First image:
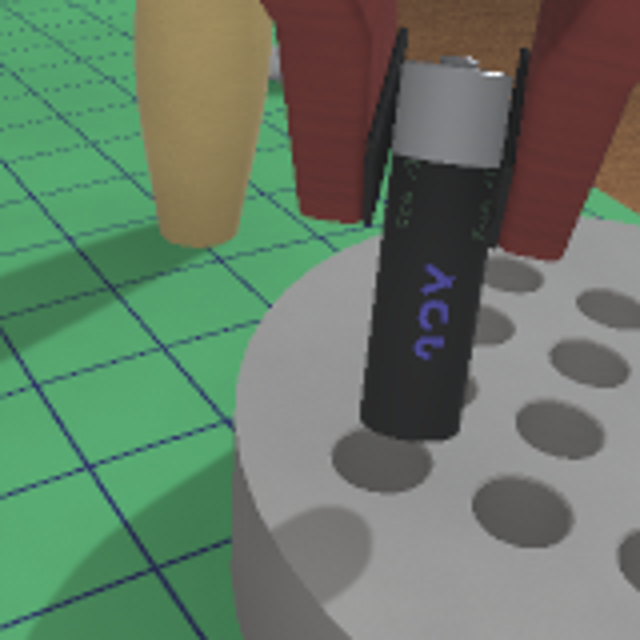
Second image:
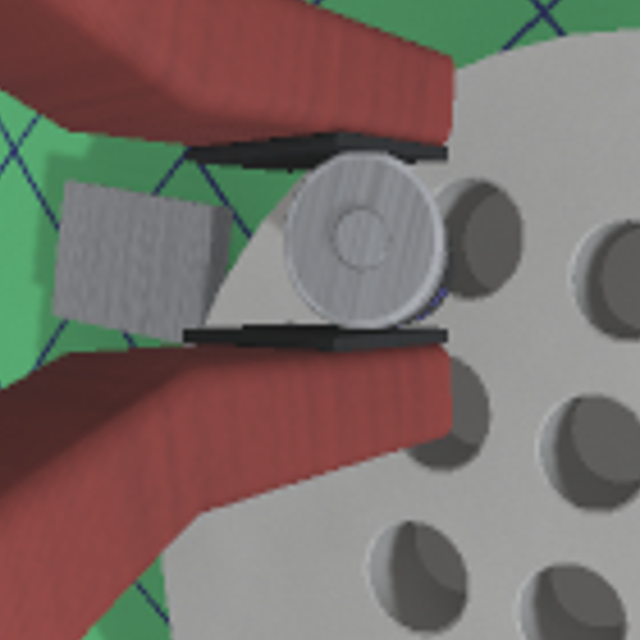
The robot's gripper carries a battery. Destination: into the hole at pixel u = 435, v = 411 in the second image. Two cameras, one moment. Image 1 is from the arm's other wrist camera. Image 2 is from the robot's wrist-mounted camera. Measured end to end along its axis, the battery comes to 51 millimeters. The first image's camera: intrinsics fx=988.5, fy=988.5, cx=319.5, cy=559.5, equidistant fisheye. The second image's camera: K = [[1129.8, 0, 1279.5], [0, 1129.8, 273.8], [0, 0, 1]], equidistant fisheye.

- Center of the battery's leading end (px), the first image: (409, 425)
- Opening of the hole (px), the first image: (522, 509)
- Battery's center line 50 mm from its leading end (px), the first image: (458, 67)
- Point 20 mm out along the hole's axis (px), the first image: (553, 402)
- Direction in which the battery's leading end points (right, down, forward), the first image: [-0.10, 0.87, 0.47]
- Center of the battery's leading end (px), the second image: (401, 265)
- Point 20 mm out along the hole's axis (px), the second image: (383, 431)
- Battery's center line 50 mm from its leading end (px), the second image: (362, 239)
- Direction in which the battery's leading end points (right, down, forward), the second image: [-0.65, 0.03, 0.76]
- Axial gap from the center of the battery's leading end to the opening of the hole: 11.5 mm
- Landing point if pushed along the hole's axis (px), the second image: (430, 265)
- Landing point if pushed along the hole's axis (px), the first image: (398, 485)
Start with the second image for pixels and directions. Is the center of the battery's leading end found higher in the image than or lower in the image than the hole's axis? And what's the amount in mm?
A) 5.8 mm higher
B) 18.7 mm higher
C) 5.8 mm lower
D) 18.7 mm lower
B
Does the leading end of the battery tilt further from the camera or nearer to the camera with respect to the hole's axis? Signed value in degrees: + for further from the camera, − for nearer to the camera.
17
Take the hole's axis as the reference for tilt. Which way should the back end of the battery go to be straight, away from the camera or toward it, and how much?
Away from the camera, 17 degrees.
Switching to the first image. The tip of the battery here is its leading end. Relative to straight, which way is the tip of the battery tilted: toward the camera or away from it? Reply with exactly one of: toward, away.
toward
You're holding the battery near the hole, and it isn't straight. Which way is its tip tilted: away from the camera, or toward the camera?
toward
